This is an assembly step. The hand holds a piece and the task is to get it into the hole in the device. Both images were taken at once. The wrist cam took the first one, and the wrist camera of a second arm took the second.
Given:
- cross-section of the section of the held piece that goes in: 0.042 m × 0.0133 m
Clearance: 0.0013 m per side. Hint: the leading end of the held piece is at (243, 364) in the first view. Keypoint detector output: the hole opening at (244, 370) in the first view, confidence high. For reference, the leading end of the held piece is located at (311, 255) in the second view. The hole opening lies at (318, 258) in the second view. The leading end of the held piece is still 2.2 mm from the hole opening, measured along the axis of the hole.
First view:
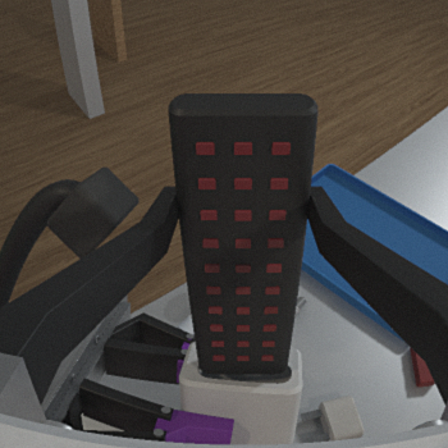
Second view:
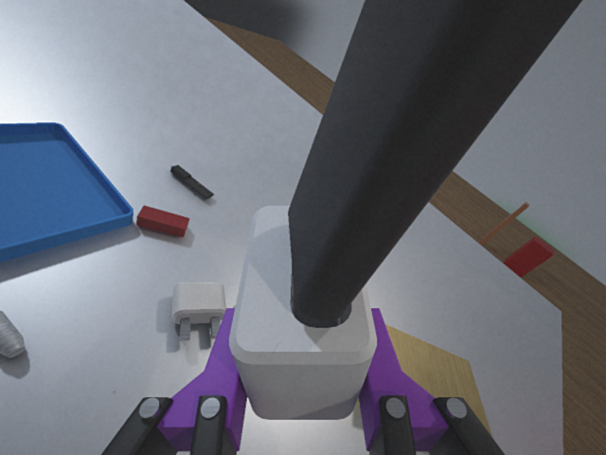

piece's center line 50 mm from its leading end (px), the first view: (243, 301)
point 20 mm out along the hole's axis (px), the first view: (246, 339)
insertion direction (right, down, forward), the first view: [-0.03, 0.99, 0.16]
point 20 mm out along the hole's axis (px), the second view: (321, 205)
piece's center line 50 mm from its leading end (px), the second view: (401, 77)
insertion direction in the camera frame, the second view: [0.00, 0.74, 0.67]
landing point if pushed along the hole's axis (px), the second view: (311, 260)
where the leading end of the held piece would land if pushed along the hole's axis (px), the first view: (243, 367)
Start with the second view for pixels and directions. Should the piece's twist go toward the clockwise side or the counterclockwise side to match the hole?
clockwise
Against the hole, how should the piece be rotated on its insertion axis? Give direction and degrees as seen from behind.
Clockwise 5°
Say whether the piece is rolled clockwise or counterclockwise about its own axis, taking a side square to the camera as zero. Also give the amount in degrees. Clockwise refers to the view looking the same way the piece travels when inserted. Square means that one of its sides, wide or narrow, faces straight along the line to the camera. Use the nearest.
counterclockwise, 26°
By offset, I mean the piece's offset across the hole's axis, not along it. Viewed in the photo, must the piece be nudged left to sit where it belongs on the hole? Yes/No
No
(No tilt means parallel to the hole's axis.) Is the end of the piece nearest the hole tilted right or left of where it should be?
left
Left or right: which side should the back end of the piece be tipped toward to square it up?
Left
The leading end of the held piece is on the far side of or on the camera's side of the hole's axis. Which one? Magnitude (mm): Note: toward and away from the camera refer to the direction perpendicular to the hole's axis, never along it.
camera's side, 1 mm
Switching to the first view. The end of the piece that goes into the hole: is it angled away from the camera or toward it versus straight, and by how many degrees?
Away from the camera, 18°
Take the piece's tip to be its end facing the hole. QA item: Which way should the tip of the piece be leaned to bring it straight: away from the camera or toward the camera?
The tip should be leaned 18° toward the camera.
